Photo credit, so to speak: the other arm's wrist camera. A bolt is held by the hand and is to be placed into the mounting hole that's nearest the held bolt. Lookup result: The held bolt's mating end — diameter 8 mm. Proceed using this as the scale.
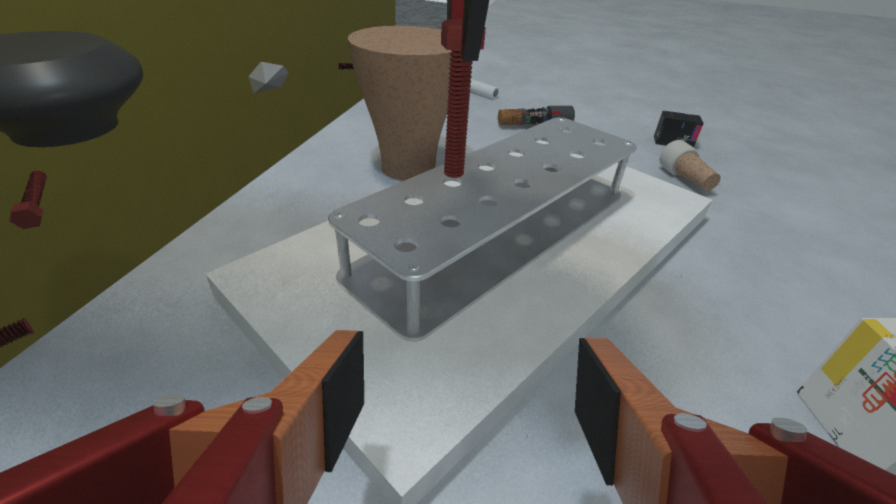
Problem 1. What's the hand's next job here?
It's lined up and straight, so guide it straight in.
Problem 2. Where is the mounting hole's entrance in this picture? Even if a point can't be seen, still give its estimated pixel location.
(450, 221)
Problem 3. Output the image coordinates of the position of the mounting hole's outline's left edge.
(439, 220)
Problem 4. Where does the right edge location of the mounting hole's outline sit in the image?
(461, 221)
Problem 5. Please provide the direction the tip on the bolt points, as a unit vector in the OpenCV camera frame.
[-0.05, 0.79, 0.61]
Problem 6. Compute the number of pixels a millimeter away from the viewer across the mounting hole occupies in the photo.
1.3
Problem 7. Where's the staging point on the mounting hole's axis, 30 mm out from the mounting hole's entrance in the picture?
(455, 155)
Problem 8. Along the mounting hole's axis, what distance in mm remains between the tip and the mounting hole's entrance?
22.2 mm
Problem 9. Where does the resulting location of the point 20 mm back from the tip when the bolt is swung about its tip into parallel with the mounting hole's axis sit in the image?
(457, 123)
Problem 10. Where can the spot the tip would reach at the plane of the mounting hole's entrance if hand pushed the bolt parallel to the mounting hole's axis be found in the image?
(450, 221)
